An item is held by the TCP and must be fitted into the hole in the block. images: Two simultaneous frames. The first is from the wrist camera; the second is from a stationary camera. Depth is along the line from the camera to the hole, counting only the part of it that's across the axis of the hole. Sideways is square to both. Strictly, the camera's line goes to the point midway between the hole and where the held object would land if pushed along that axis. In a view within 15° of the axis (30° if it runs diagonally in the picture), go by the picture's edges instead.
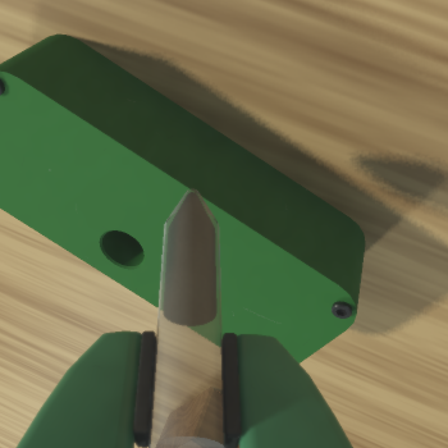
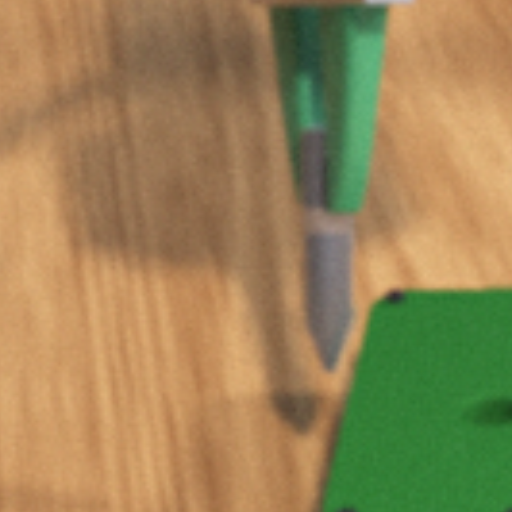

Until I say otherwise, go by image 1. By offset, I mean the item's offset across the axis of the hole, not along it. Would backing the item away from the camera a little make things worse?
No
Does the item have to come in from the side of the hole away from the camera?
No
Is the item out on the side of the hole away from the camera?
No
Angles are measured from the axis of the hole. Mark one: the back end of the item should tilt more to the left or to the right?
left
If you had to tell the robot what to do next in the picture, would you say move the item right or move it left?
I'd say move it left.
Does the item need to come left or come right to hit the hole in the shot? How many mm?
Left, 7 mm
